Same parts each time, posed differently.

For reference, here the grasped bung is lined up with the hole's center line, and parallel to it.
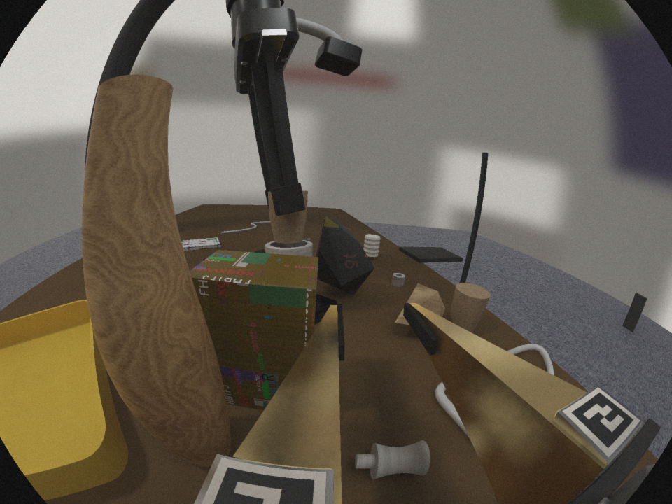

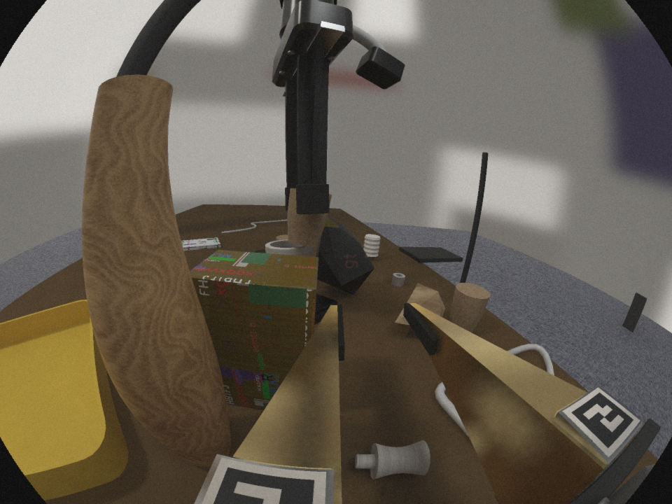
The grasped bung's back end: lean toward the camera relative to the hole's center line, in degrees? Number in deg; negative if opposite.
-2
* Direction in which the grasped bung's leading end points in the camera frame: [-0.16, 0.97, 0.16]

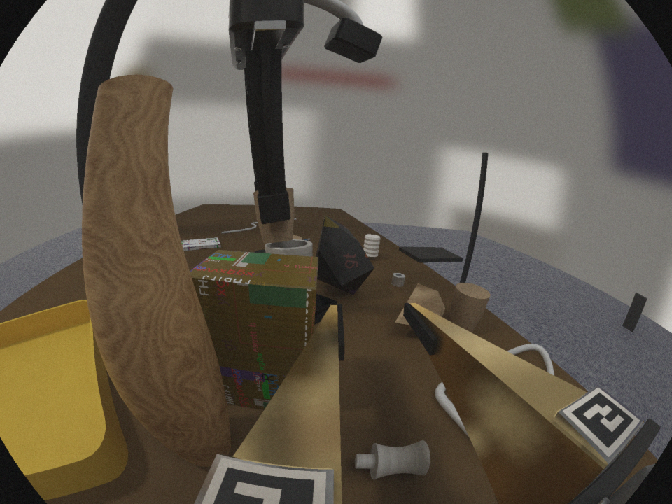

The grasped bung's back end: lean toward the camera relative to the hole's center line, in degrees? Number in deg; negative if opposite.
-7
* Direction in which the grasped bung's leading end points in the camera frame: [0.09, 0.99, 0.13]

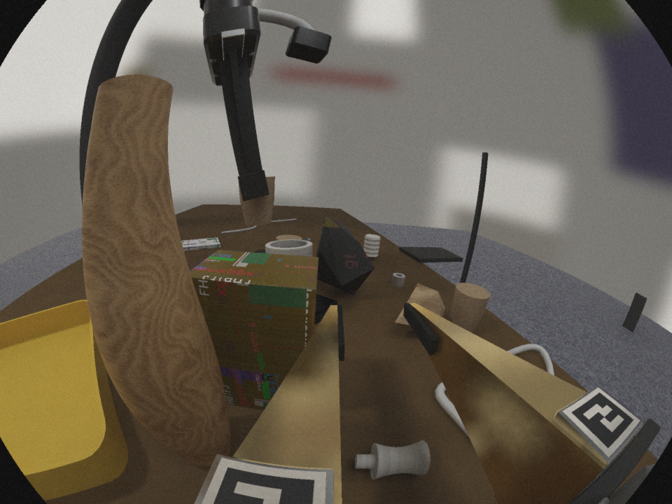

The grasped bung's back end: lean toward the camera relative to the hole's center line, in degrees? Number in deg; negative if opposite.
+5
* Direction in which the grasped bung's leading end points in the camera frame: [-0.02, 0.95, 0.32]

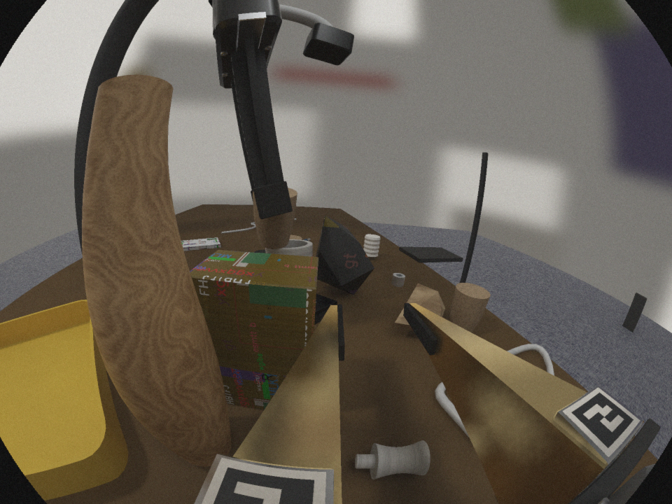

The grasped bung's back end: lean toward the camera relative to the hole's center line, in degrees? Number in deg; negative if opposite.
+18
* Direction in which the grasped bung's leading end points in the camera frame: [-0.13, 0.86, 0.50]
